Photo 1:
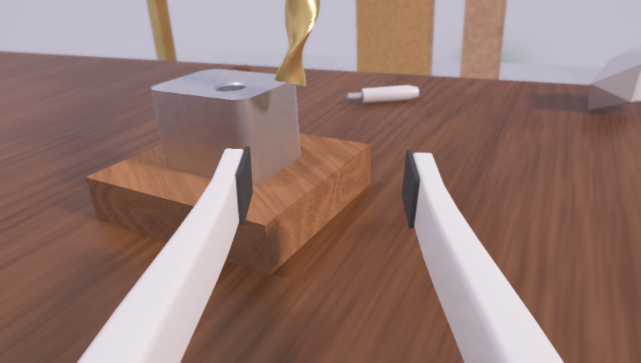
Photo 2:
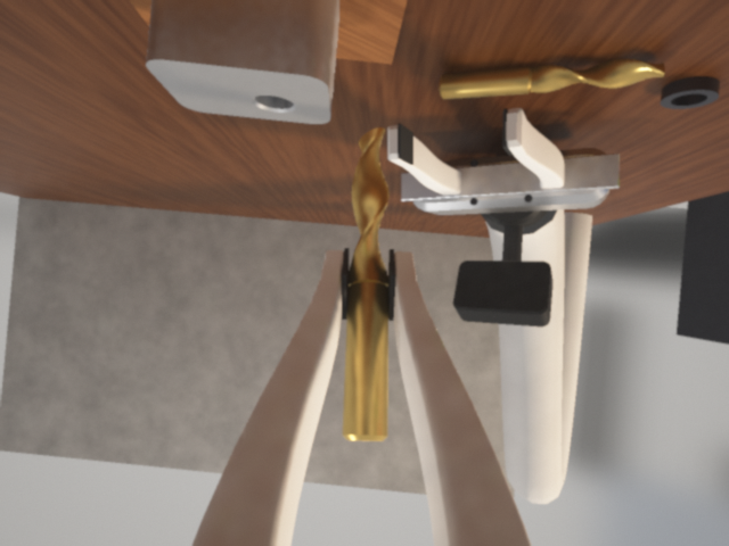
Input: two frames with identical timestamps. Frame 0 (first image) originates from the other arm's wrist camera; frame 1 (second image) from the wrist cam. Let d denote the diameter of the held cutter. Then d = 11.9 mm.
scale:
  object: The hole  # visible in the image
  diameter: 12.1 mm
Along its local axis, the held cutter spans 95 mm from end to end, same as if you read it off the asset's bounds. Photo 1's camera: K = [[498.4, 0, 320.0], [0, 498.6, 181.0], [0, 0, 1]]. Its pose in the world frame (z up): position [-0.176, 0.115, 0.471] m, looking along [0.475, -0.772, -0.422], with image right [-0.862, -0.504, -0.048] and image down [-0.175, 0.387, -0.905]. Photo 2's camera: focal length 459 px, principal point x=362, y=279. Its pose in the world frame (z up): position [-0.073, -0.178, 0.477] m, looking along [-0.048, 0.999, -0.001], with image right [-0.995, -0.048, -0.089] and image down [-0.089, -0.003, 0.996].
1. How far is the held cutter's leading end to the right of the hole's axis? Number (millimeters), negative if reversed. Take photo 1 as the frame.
+21.6
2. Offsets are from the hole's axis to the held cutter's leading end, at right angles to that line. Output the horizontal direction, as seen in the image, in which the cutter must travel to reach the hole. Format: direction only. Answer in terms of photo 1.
left
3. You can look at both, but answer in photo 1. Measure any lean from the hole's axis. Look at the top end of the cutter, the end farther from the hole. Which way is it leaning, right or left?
Right
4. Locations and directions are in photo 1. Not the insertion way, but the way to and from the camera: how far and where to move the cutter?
24.0 mm farther from the camera
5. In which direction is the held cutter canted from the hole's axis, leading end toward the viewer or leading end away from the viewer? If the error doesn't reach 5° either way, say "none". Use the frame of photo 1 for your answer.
Toward
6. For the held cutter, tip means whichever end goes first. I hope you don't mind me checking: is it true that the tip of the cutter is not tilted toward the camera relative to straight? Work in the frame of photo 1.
No
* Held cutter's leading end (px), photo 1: x=290, y=83
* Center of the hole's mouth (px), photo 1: x=231, y=86
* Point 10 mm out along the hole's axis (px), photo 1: x=227, y=60
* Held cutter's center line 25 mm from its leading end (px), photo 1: x=301, y=9
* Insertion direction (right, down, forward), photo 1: [0.05, 0.91, 0.42]
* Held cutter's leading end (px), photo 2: x=371, y=136
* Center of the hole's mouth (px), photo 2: x=274, y=104
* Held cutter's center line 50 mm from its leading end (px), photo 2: x=368, y=277
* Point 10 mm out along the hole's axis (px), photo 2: x=271, y=135
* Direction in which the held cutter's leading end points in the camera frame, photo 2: [0.03, -0.94, 0.35]
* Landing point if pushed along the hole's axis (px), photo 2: x=373, y=121
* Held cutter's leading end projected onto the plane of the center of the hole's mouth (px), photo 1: x=291, y=98
